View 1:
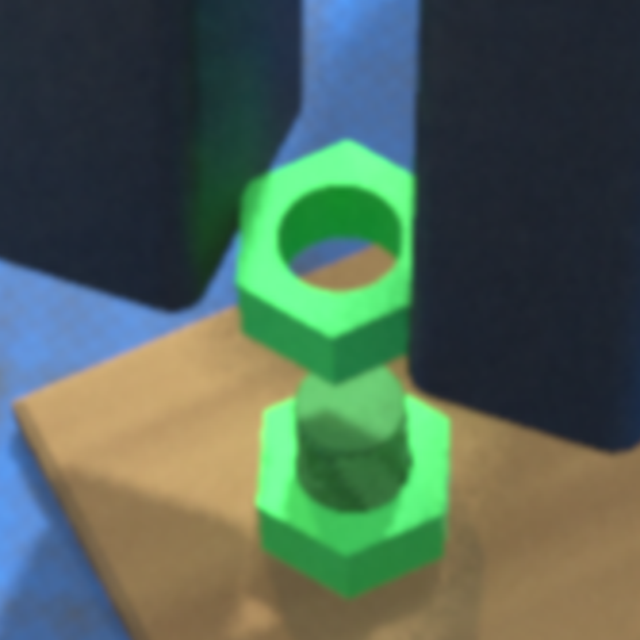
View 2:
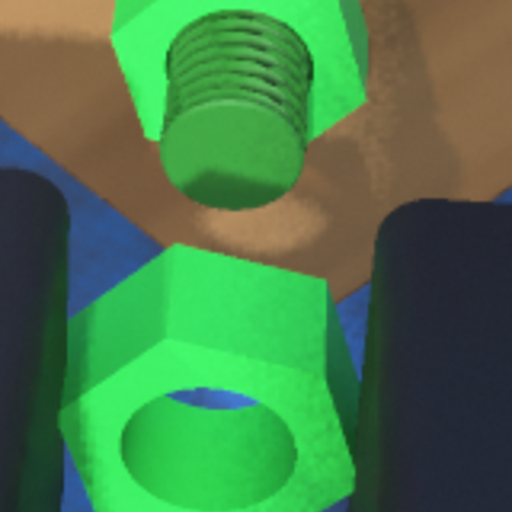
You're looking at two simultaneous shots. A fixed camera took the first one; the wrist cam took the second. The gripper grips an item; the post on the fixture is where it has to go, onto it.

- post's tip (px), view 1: (350, 404)
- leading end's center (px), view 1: (343, 292)
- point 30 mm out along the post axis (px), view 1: (330, 76)
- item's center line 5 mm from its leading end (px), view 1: (340, 238)
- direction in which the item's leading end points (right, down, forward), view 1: [0.00, 0.52, 0.85]
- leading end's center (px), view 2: (216, 349)
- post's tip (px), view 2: (231, 158)
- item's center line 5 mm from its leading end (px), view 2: (208, 449)
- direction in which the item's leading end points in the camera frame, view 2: [0.08, -0.62, 0.78]
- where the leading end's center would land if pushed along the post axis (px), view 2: (231, 158)
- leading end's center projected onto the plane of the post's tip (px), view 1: (350, 404)

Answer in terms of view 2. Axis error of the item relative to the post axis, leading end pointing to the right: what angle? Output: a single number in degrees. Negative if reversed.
0
